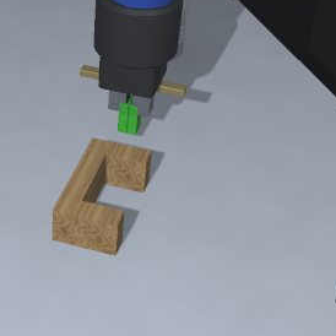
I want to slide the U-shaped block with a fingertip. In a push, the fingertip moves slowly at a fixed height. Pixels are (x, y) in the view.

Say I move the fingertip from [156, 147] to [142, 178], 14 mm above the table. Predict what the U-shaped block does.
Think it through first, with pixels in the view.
In the view, it goes mostly down.
The center of mass is at [95, 192].
The push's line passes right of the center of mass.
Pushing down, right of the center of mass, turns it clockwise.
Answer: It slides, and turns clockwise by about 5° (seen from above).
